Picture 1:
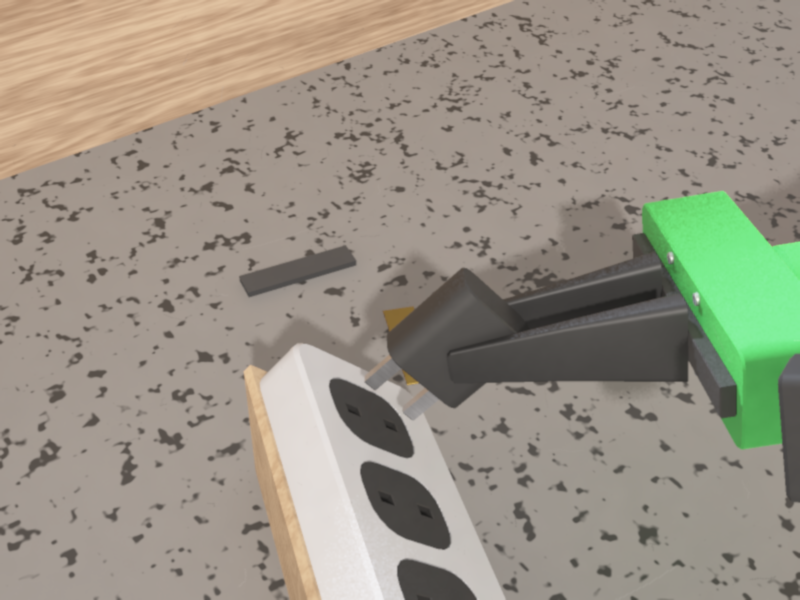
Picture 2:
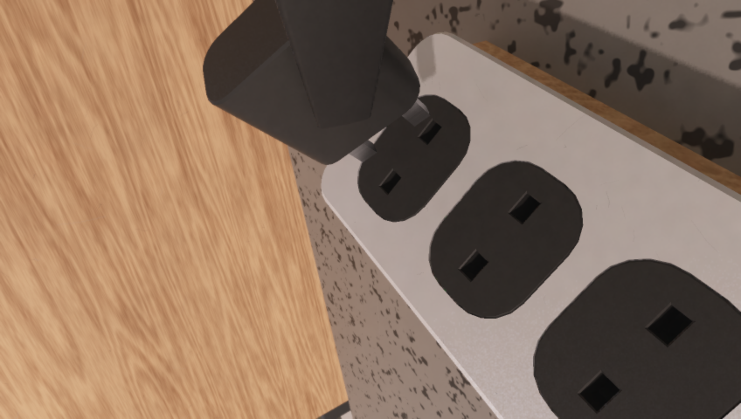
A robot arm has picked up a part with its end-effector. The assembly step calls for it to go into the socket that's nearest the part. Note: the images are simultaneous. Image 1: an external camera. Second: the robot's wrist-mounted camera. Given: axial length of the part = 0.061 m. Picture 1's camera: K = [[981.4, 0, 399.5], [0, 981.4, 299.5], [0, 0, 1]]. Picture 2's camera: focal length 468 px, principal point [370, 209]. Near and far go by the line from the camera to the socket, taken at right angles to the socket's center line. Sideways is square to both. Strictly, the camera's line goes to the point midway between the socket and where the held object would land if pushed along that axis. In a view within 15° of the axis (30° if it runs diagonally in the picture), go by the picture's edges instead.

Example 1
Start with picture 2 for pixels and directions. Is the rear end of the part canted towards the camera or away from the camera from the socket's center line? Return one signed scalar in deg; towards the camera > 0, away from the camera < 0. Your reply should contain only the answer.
1.6

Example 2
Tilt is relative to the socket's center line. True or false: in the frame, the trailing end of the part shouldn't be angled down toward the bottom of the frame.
False

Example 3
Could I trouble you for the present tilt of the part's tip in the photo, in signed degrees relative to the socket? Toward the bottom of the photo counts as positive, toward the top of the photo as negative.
+1.9°

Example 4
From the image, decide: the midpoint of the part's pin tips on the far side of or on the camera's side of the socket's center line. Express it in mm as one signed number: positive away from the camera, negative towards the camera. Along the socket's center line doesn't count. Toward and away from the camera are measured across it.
3.5

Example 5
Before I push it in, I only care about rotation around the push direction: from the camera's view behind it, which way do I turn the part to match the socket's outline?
Counterclockwise

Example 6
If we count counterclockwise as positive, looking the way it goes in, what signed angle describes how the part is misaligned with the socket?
-20.8°
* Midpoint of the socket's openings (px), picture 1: [372, 417]
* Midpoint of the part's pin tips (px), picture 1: [388, 399]
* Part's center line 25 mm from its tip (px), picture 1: [431, 362]
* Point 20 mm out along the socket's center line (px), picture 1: [405, 386]
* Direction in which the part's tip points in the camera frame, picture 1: [-0.71, 0.63, 0.32]
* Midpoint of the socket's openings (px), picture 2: [409, 156]
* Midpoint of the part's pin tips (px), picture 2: [394, 135]
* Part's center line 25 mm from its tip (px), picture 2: [349, 102]
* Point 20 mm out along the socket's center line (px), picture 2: [375, 134]
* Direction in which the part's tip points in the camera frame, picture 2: [0.57, 0.28, 0.77]
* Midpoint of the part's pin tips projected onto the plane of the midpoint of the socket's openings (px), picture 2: [408, 145]
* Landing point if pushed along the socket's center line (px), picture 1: [374, 412]

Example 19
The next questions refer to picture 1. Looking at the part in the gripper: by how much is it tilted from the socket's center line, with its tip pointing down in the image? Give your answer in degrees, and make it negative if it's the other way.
-2.4
